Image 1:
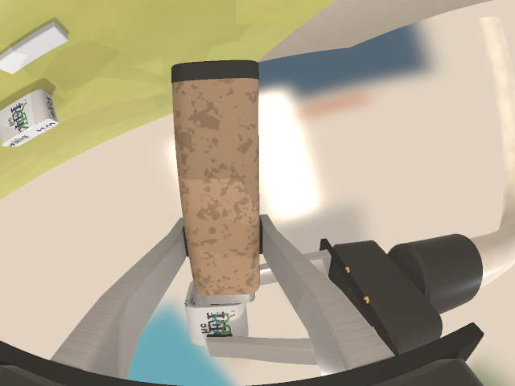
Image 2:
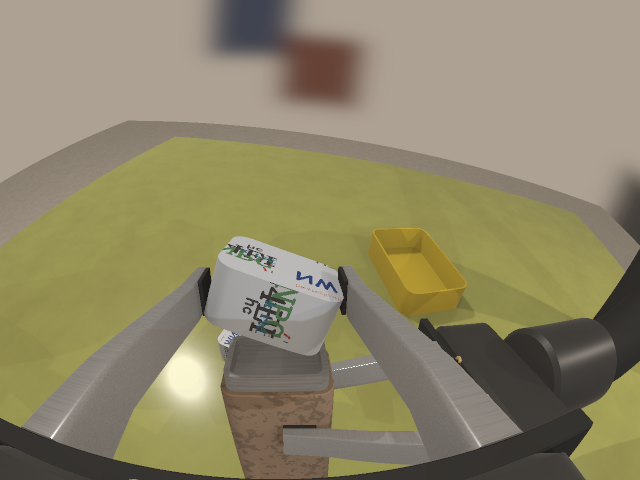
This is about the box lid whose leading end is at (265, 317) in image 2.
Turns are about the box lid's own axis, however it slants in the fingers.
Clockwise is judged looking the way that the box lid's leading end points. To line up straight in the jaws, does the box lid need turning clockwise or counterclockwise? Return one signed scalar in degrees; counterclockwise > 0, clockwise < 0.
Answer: 5
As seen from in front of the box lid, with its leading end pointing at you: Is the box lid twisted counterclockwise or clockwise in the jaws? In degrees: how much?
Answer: Counterclockwise, 5°
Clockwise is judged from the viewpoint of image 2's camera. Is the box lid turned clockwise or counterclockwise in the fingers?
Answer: Clockwise
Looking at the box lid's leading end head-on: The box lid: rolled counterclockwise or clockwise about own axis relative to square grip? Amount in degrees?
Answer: Counterclockwise, 5°
